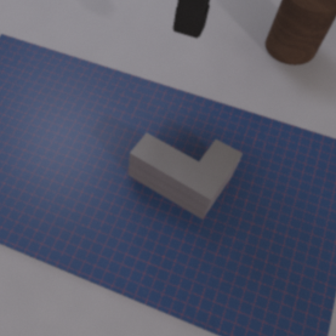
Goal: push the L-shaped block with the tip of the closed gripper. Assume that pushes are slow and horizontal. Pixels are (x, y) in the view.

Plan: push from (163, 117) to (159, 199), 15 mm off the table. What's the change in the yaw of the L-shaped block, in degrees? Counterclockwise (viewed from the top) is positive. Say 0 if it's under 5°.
68
